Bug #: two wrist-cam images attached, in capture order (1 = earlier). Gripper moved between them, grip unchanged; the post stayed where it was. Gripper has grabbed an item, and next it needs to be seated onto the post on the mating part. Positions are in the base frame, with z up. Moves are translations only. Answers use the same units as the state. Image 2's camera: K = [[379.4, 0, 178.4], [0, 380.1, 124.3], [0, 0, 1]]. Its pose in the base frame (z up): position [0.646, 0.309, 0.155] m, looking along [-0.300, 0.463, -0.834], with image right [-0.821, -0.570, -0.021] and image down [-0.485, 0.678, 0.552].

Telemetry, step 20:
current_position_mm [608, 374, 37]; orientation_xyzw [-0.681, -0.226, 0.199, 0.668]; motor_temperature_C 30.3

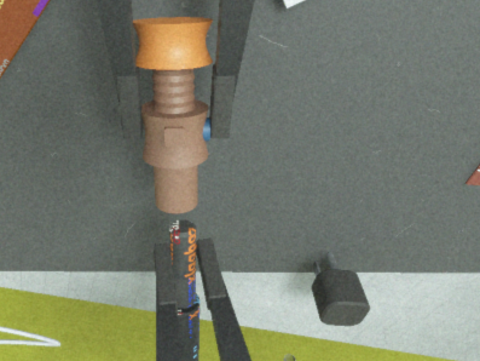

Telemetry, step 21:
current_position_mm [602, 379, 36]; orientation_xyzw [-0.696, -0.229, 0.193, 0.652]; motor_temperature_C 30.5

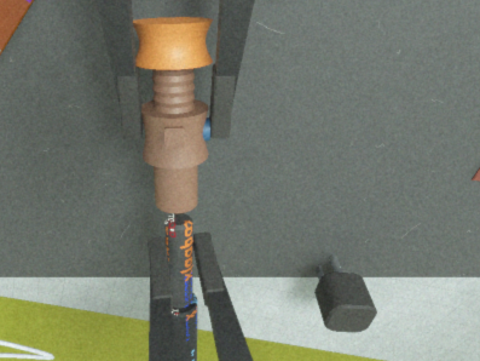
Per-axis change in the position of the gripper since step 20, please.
[-6, 5, -1]
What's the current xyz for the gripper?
[602, 379, 36]
